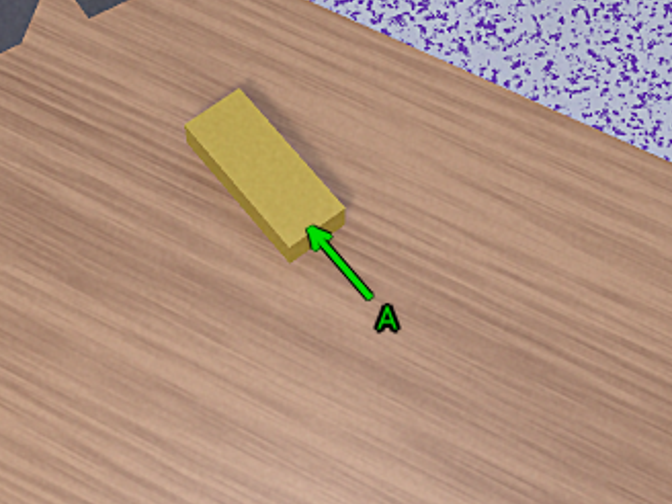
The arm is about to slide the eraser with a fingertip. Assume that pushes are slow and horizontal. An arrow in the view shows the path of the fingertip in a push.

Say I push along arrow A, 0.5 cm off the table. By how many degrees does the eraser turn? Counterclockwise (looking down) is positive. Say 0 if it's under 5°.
0
